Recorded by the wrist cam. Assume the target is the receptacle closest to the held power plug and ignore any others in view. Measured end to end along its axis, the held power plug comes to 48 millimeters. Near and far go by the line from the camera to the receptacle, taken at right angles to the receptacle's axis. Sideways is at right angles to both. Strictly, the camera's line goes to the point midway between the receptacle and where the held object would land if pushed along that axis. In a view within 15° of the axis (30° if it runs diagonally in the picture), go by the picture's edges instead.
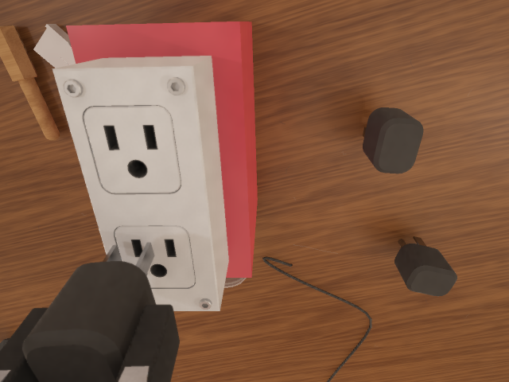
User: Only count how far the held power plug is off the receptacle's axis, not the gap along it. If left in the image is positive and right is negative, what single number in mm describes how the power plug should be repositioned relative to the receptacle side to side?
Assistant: -5.9 mm
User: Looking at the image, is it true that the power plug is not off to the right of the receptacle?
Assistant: Yes
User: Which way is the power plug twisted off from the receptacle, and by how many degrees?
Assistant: Counterclockwise, 3°
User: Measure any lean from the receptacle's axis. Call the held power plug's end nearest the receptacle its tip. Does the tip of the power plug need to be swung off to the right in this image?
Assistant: Yes.
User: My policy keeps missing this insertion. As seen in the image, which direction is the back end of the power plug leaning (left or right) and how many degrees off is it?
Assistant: Right, 2 degrees
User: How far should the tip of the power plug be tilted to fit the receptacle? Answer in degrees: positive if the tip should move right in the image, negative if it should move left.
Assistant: +2°
